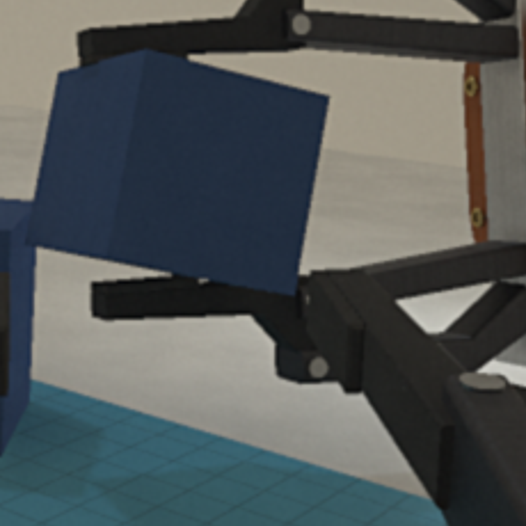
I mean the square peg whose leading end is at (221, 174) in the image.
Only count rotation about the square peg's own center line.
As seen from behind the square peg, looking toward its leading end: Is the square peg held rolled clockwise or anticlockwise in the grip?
anticlockwise

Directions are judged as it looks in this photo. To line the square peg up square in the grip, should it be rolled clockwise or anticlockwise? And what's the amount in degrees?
15 degrees anticlockwise

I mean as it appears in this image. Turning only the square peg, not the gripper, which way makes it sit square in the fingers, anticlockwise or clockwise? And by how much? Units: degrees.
15 degrees anticlockwise
